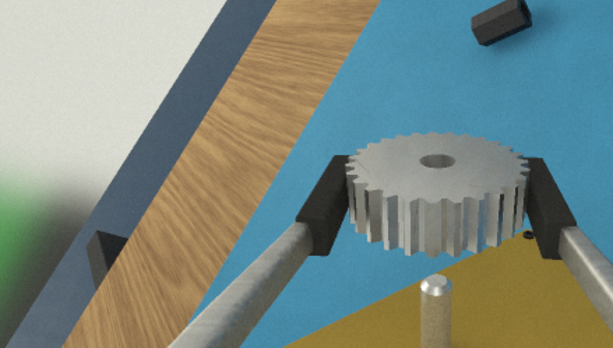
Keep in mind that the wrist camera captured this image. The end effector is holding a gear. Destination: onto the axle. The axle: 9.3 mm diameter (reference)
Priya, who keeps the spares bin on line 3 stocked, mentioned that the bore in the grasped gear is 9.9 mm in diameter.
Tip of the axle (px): [436, 280]
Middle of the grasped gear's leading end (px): [437, 207]
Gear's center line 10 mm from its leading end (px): [437, 174]
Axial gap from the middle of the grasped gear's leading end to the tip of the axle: 0.0222 m
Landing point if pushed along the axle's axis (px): [436, 273]
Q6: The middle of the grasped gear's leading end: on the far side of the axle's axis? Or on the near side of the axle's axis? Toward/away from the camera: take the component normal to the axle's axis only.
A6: Far side
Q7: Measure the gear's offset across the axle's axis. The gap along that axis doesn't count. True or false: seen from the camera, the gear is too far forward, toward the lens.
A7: False
